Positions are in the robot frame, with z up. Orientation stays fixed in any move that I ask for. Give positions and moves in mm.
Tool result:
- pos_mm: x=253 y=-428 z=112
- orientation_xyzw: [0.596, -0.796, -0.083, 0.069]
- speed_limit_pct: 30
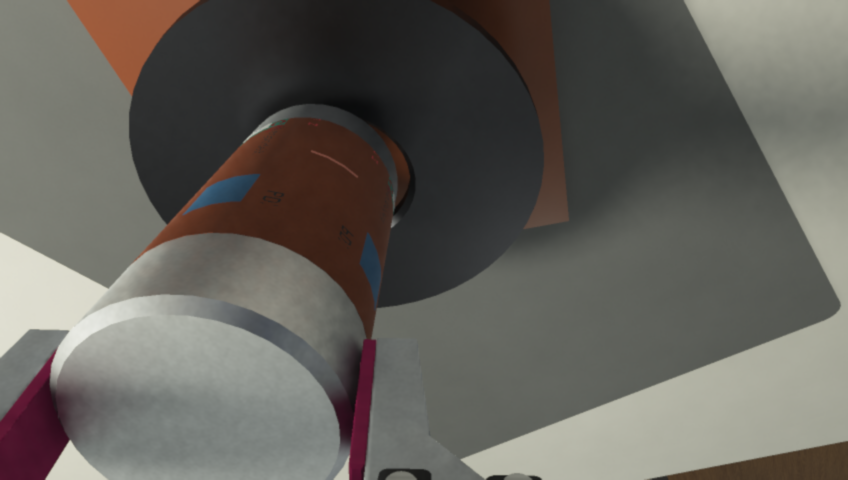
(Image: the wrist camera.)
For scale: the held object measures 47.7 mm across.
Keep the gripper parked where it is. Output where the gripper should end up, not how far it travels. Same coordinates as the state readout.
x=253 y=-428 z=112
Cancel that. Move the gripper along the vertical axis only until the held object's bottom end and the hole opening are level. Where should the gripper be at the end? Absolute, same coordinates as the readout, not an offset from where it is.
x=253 y=-428 z=103
